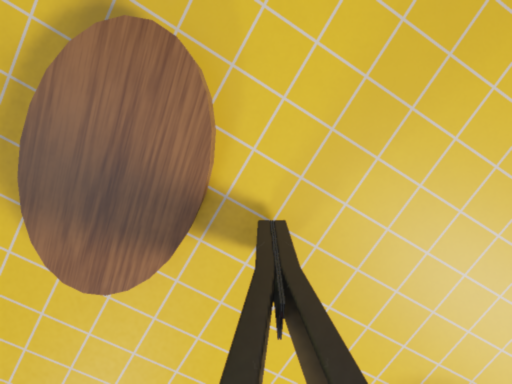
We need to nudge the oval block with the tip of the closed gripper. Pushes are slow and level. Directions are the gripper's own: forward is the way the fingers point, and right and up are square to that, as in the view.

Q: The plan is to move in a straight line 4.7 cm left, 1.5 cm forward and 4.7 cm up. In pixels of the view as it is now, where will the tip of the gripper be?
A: (159, 128)

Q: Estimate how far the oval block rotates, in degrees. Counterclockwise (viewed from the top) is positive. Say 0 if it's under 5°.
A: 30

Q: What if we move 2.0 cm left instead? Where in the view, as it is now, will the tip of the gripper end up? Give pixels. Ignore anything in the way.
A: (227, 238)
